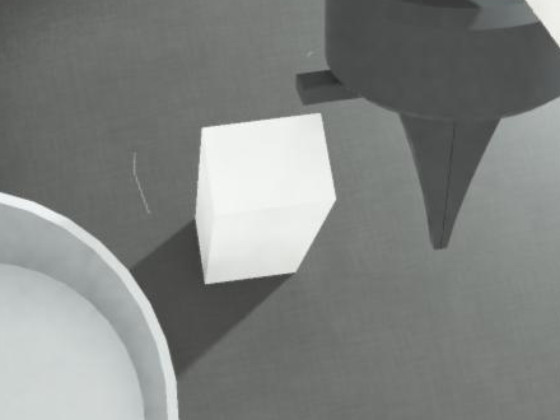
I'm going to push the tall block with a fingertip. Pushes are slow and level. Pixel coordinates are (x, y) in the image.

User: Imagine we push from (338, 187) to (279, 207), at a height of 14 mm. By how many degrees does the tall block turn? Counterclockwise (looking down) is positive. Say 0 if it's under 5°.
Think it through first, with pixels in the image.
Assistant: In the image, it goes mostly left.
The center of mass is at (255, 209). Projected to the push's height, it's at (247, 236).
The push's line passes above the center of mass.
Pushing left, above the center of mass, turns it counterclockwise.
Answer: 8
